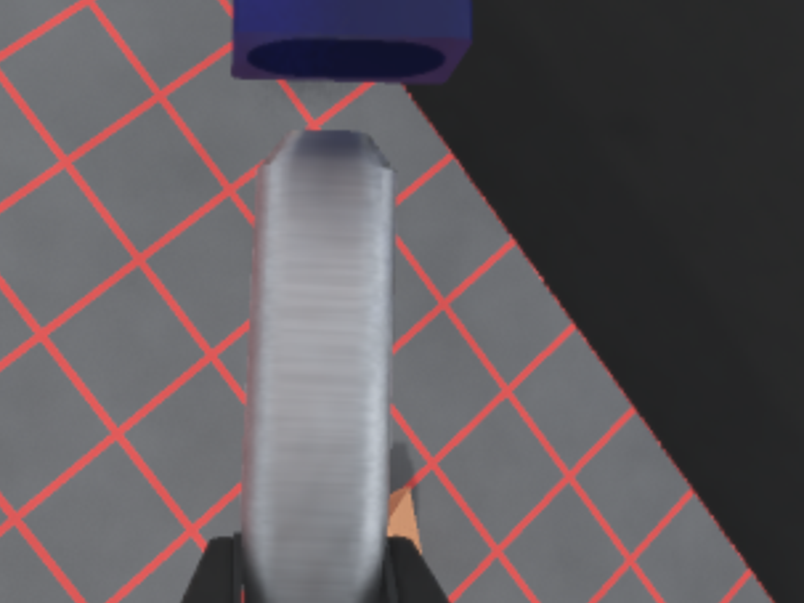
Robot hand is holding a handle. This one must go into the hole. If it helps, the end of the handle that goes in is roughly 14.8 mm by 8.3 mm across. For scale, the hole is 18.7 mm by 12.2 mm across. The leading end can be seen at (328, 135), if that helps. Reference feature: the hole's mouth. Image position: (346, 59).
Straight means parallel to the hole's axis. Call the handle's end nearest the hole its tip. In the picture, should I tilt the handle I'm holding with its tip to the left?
Yes
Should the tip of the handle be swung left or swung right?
It should be swung left.
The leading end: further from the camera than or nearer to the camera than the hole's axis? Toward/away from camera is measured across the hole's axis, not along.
Further
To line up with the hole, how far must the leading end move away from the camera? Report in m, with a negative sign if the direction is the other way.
-0.0148
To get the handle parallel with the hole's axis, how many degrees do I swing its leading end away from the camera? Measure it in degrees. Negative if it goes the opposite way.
0
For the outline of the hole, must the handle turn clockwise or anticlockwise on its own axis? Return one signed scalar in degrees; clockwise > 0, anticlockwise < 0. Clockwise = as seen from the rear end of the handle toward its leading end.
6
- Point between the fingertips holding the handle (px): (309, 554)
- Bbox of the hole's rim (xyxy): [247, 38, 445, 78]
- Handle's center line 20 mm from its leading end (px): (321, 325)
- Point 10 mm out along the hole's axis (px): (346, 163)
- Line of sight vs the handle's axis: 76°
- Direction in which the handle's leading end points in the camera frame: [0.04, -0.98, 0.19]
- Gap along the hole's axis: 0.0038 m
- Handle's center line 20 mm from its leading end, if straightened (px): (327, 325)
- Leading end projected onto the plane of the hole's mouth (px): (328, 101)
